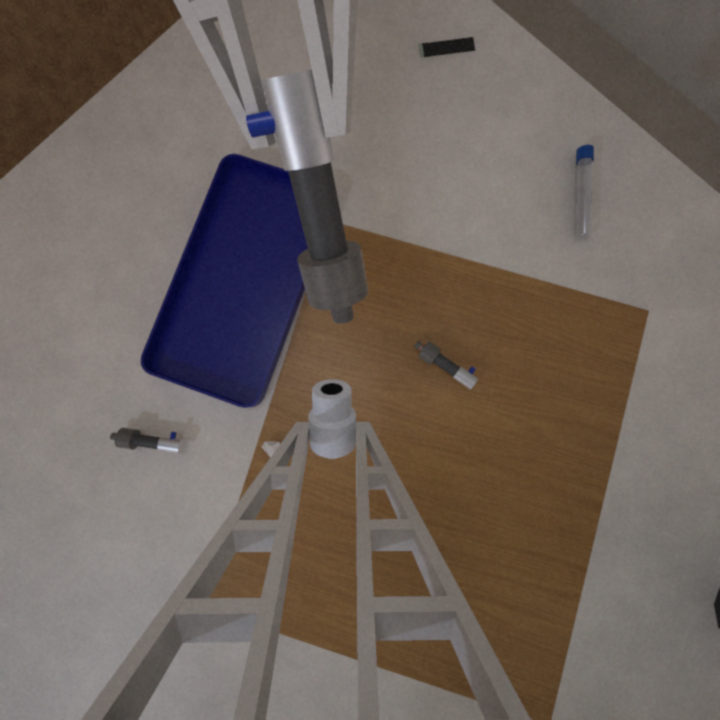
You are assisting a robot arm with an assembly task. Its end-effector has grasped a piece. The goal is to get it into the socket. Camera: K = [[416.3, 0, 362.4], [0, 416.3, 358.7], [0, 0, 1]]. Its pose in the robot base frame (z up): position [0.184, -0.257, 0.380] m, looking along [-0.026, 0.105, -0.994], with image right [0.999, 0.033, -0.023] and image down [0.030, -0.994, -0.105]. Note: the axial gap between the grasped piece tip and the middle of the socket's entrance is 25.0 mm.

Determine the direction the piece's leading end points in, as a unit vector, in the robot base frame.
[0.18, -0.73, -0.66]

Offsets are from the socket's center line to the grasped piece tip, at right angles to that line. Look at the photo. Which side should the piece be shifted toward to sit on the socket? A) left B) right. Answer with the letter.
A

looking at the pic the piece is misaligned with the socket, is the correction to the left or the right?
to the left

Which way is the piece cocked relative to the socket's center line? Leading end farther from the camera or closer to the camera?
farther

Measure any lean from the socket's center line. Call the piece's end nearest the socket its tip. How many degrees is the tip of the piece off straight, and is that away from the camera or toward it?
6.8°, away from the camera

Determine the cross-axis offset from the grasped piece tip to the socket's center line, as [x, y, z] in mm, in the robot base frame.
[-4.1, -0.4, 0.5]

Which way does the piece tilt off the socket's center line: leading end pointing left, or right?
right

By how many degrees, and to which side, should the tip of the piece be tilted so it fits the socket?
10.8° to the left

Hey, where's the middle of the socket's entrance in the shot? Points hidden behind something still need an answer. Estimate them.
(331, 388)

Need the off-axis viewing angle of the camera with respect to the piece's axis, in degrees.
61.2 deg

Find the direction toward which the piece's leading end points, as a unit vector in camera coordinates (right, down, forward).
[0.17, 0.80, 0.57]

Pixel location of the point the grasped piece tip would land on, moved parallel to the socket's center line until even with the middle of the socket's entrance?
(344, 388)
